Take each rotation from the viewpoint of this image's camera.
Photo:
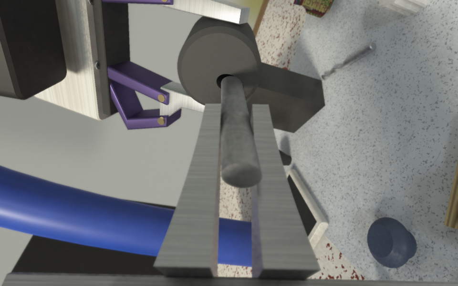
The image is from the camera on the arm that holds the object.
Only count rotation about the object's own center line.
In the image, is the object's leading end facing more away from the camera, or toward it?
Away
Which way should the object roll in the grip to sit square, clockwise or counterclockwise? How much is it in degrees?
10° counterclockwise
